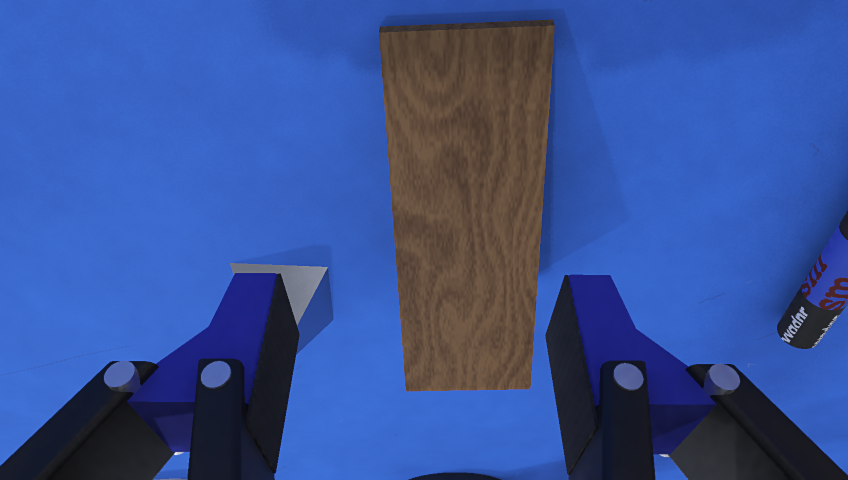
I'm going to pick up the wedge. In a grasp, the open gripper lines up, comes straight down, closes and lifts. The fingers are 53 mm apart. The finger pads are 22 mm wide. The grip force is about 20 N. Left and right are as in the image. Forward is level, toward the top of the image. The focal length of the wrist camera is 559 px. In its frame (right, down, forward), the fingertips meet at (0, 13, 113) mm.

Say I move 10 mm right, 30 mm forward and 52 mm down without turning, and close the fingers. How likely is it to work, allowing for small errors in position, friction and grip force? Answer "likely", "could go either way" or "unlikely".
unlikely

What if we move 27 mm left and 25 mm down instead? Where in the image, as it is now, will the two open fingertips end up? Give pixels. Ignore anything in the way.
(190, 214) and (420, 215)

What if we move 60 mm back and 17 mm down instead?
(335, 371) and (510, 372)

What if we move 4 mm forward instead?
(287, 295) and (557, 296)

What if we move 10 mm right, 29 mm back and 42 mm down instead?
(367, 241) and (550, 242)

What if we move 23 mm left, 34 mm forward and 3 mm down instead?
(109, 169) and (442, 170)

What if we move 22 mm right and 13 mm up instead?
(399, 364) and (684, 365)

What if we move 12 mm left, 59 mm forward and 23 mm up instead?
(10, 155) and (577, 158)

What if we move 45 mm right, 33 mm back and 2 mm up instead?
(498, 391) and (716, 392)
